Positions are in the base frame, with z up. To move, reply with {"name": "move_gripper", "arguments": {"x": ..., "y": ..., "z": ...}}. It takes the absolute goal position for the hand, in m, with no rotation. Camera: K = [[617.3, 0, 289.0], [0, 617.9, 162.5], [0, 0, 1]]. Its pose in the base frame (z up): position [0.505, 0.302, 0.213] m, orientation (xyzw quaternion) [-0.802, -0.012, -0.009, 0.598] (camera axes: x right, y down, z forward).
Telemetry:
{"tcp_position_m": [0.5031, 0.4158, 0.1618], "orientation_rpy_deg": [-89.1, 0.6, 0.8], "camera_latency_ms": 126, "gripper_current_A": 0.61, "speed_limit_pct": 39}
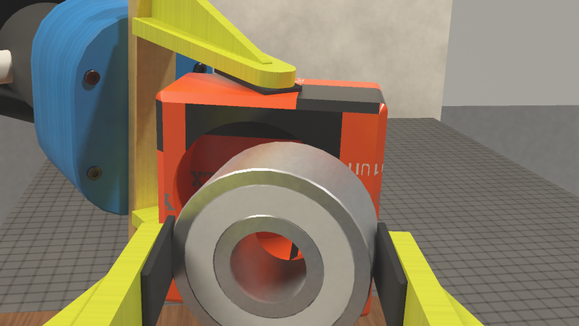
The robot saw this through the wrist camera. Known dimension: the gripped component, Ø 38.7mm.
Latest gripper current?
0.61 A
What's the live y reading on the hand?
0.4158
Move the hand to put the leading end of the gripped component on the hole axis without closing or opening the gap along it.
{"name": "move_gripper", "arguments": {"x": 0.4917, "y": 0.4166, "z": 0.1597}}
